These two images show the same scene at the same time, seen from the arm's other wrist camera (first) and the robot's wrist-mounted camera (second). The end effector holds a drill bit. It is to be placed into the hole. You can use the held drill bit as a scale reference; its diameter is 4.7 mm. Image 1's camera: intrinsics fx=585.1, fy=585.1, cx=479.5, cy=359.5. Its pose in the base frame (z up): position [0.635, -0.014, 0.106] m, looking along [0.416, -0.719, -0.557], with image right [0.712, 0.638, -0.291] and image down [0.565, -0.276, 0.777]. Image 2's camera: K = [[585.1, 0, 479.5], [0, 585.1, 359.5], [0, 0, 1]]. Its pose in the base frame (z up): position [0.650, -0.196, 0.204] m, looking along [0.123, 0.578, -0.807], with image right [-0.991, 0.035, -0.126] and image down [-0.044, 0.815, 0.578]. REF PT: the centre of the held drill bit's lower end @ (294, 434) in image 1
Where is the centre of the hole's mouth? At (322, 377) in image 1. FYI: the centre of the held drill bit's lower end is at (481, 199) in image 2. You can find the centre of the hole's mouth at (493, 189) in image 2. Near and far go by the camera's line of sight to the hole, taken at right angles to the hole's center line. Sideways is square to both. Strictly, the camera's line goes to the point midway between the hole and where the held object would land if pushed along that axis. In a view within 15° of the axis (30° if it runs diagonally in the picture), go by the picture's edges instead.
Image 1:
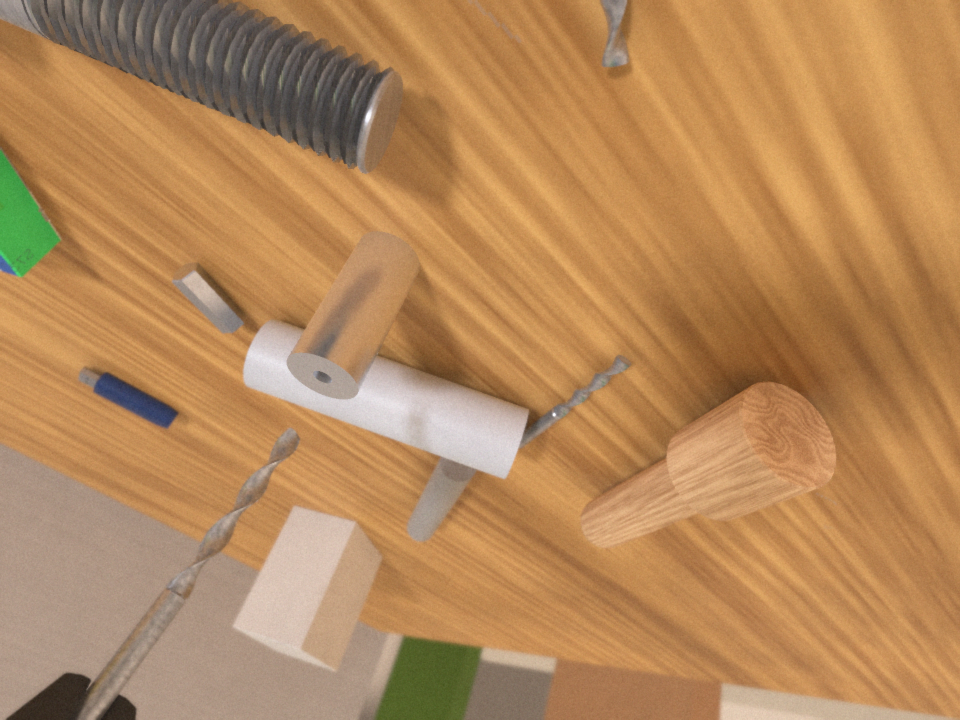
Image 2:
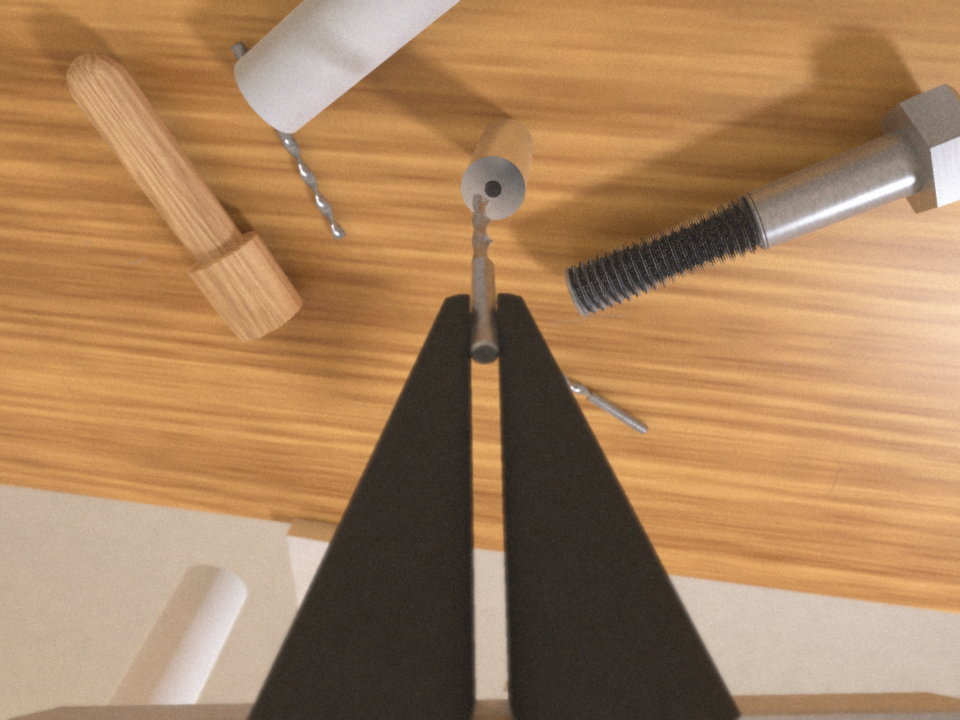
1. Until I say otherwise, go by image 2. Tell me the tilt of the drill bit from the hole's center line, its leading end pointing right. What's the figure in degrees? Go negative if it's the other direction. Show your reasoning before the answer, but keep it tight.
Leading end at (481, 199)
50 mm back along its center line: (483, 293)
If it were straight, that would be at (449, 292)
The difference has a component of 32.6 px right
At about 5.23 px/mm, that's 32.6 / 5.23 = 6.2 mm
Its rear end leans asin(6.2 / 50) = 7° that way, so its leading end points left
So: -7
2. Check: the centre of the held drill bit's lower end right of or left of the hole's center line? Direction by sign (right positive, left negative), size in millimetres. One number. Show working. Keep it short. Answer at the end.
Leading end at (481, 199), hole at (493, 189)
Gap along the axis ≈ 14.7 mm
Pushed straight in, it lands at (487, 181)
Its miss has a component of 7.4 px left
Scale that way ≈ 3.56 px/mm
Offset = 7.4 / 3.56 = 2.1 mm
So: -2.1
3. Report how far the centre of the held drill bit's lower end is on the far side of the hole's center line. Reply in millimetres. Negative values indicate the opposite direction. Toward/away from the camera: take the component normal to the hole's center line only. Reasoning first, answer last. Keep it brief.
Image 2: leading end at (481, 199), hole at (493, 189)
Image 1: leading end at (294, 434), hole at (322, 377)
Let g be the gap along the axis, d the offset away from image 2's camera, and s the offset to the right in image 2
s ≈ -2.1 mm
In image 2 it looks 3.4 mm out along the axis: 0.34 g + 0.94 d + 0.02 s = 3.4
In image 1 it looks 14.3 mm out along the axis: 0.9 g - 0.36 d - 0.25 s = 14.3
Solving: g = 14.7 mm, d = -1.6 mm
So: -1.6
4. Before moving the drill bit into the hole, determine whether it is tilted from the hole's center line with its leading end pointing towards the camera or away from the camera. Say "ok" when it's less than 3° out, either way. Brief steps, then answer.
Leading end at (481, 199)
50 mm back along its center line: (483, 293)
If it were straight, that would be at (449, 292)
The difference has a component of 9.4 px towards the camera
At about 4.54 px/mm, that's 9.4 / 4.54 = 2.1 mm
Its rear end leans asin(2.1 / 50) = 2° that way, so its leading end points away from the camera
So: ok
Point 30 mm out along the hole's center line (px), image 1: (259, 490)
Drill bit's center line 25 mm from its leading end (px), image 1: (223, 529)
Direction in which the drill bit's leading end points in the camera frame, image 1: [0.38, -0.70, 0.61]
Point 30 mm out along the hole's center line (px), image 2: (479, 231)
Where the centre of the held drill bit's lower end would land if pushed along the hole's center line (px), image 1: (322, 382)
